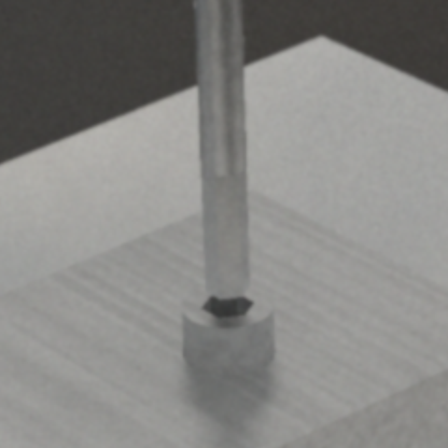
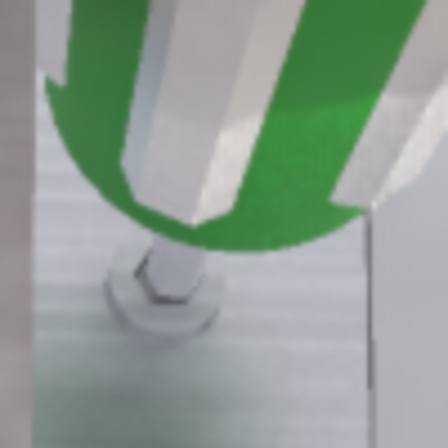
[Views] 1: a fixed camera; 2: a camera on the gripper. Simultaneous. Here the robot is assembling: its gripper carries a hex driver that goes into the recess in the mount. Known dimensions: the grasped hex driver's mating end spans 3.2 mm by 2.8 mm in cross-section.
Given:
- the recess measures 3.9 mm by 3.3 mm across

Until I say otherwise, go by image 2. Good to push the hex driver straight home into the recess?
Yes. It's lined up and straight, so guide it straight in.
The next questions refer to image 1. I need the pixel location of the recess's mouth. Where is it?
[227, 305]
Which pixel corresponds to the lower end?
[227, 291]
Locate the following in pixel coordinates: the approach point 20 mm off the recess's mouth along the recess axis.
[219, 51]
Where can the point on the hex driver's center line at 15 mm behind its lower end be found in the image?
[221, 101]
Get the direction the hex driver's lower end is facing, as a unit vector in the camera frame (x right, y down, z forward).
[0.10, 0.86, 0.50]
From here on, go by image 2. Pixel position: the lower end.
[174, 273]
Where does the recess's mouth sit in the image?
[168, 275]
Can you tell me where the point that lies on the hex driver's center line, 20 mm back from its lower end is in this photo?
[200, 185]
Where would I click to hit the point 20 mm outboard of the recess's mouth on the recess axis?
[193, 188]
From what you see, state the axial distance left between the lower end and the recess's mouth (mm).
1.3
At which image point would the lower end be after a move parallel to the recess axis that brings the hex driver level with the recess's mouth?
[172, 278]
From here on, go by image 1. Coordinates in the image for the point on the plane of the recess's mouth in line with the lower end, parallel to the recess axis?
[228, 307]
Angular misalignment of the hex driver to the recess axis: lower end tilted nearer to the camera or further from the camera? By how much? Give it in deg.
0°
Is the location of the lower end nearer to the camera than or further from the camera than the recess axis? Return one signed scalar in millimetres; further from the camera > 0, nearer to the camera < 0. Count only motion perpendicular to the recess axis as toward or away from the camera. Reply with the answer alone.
-0.3
